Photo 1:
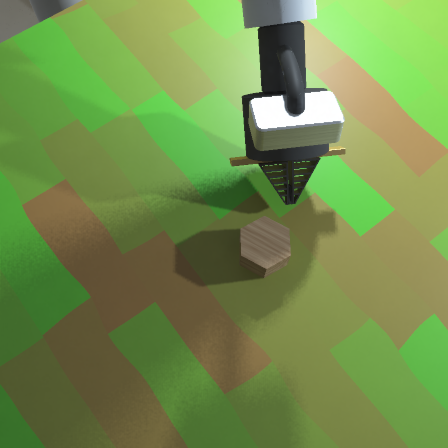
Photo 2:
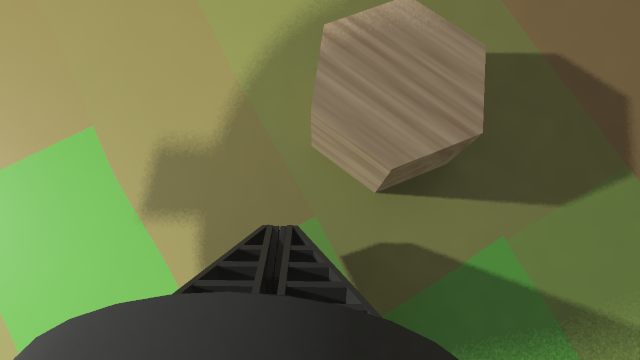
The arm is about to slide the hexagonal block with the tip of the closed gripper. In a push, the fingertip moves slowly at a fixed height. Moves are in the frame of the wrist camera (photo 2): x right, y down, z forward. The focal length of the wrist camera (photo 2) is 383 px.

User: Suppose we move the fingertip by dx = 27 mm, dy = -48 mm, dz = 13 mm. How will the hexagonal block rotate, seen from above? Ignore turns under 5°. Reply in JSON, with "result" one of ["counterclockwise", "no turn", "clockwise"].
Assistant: {"result": "clockwise"}
